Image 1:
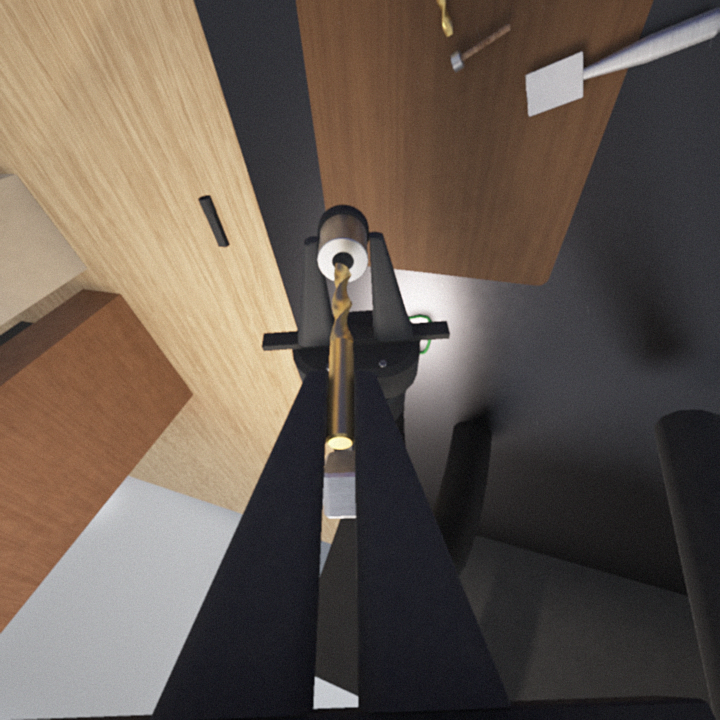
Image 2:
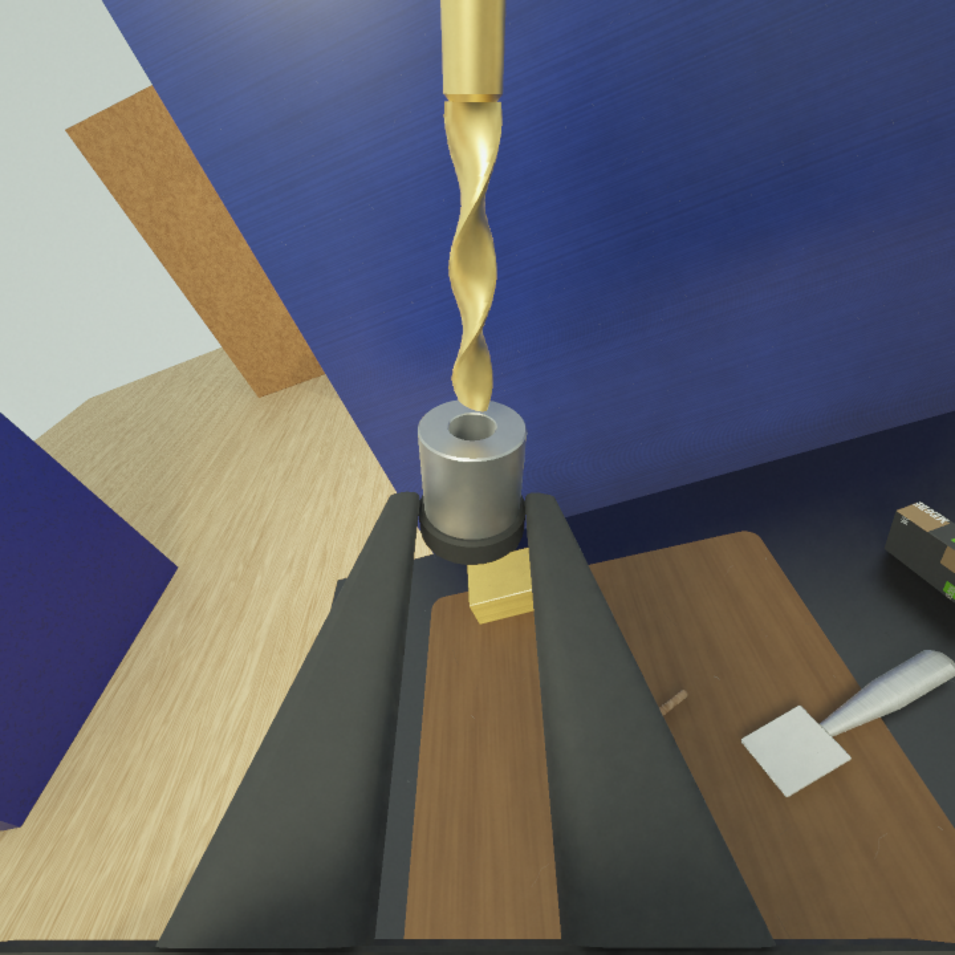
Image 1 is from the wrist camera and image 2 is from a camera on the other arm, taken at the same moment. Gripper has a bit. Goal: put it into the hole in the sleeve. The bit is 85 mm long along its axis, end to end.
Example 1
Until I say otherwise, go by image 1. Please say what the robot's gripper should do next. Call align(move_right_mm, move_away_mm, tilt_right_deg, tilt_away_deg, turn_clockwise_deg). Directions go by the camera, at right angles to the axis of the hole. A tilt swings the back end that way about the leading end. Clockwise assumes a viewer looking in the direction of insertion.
align(0.0, 0.0, 0, 0, 0)
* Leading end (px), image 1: [342, 268]
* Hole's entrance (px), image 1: [343, 261]
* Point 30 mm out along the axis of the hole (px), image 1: [342, 304]
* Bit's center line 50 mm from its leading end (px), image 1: [341, 351]
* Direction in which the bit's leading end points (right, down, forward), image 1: [-0.02, -0.74, 0.67]
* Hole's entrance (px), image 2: [472, 426]
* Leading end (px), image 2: [472, 403]
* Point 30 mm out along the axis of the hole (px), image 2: [472, 274]
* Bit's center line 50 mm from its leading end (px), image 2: [473, 66]
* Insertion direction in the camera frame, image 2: [-0.01, 0.76, 0.65]
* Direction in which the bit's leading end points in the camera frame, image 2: [-0.01, 0.76, 0.65]
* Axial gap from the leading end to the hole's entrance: 5.5 mm
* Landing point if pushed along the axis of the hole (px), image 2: [472, 426]
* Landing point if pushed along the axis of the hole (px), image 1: [343, 261]
